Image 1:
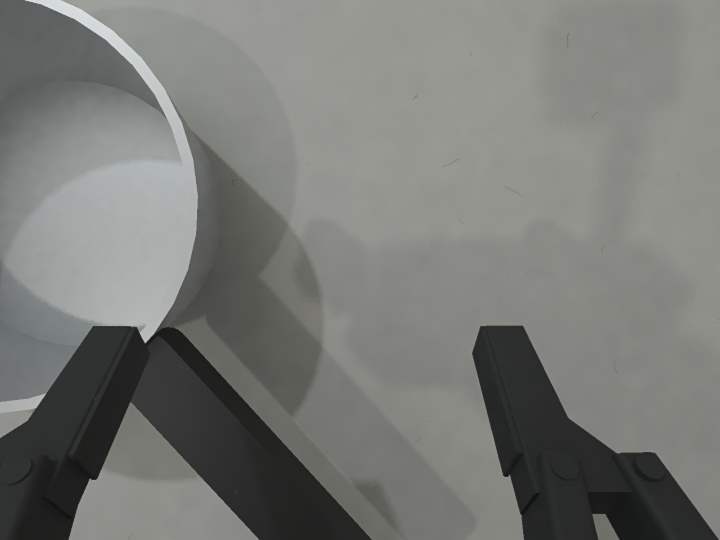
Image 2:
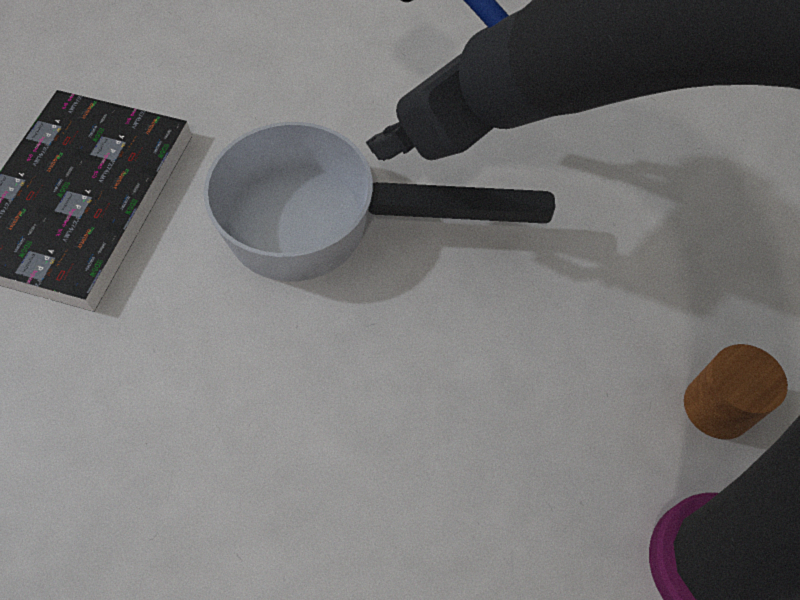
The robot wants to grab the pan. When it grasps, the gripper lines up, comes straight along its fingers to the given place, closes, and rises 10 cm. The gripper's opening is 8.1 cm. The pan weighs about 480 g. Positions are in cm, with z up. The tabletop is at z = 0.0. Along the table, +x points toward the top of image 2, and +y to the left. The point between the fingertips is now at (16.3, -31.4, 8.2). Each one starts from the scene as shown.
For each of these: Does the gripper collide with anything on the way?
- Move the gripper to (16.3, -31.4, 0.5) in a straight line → Yes.
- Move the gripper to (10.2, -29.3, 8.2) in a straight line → No.
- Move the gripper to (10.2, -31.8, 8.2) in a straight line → No.
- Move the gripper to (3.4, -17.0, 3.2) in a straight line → Yes.
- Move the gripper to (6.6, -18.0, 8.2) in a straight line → No.
